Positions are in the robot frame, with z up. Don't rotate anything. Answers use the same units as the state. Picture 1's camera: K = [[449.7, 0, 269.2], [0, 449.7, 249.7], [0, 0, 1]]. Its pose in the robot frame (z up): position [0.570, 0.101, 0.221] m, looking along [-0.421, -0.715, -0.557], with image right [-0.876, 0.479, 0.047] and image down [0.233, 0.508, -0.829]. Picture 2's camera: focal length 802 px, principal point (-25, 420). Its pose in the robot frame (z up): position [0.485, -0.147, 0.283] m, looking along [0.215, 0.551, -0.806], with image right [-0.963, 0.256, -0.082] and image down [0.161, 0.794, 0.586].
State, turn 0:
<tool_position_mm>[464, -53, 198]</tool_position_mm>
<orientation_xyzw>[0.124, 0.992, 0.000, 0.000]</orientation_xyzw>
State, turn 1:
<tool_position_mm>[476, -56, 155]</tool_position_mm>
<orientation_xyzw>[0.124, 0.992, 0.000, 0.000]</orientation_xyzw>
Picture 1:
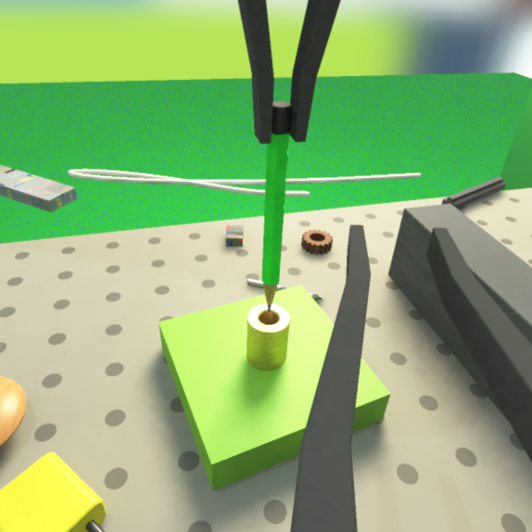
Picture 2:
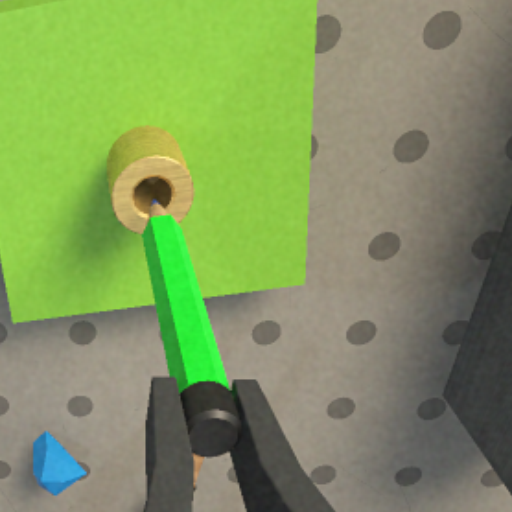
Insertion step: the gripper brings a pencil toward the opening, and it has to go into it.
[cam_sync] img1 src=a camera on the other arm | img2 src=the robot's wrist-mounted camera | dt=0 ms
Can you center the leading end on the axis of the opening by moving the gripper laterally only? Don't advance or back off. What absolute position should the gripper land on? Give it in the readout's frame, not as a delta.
[476, -56, 155]
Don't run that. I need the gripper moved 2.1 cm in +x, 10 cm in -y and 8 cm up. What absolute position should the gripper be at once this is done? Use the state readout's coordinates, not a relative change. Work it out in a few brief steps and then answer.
Now at [476, -56, 155]
Move by [21, -100, 80]
x: 476 + 21 = 497
y: -56 - 100 = -156
z: 155 + 80 = 235
Final answer: [497, -156, 235]
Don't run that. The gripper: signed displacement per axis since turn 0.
[12, -3, -43]
